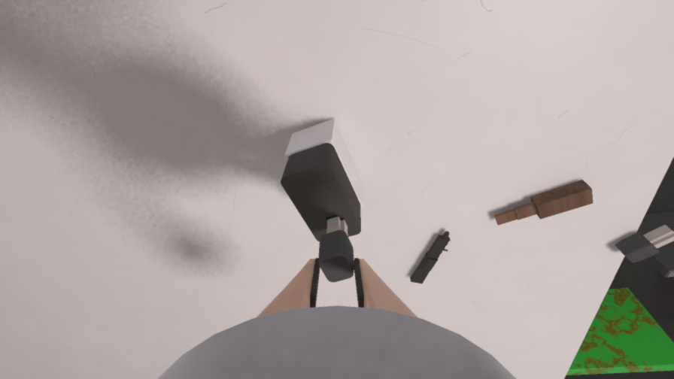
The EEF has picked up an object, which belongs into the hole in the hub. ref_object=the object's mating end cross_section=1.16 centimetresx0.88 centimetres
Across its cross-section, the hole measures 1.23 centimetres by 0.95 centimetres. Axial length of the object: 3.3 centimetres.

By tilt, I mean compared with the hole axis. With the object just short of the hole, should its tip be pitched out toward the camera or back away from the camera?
Out toward the camera

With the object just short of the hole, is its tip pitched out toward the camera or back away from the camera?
Back away from the camera

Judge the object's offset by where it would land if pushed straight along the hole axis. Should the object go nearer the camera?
No

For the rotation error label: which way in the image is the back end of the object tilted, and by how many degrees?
Right, 2°

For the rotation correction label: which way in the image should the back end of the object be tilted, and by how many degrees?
Left, 2°

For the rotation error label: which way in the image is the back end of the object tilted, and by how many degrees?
Right, 2°
